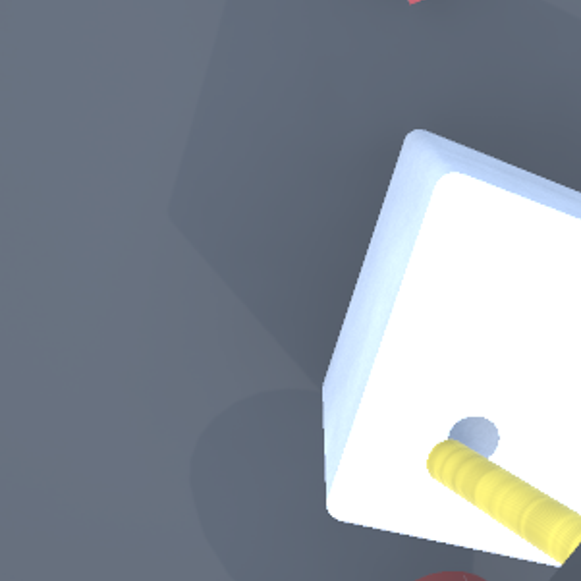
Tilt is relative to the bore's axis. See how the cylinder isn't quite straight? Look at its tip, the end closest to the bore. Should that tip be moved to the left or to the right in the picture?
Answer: Right

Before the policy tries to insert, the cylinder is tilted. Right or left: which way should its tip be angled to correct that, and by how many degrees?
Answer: Right, 21 degrees

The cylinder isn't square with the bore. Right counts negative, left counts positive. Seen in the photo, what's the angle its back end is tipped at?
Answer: -21°

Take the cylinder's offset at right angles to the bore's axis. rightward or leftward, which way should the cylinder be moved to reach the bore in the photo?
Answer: rightward

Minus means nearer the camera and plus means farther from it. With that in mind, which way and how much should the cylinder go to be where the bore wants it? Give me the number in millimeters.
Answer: -1.1 mm
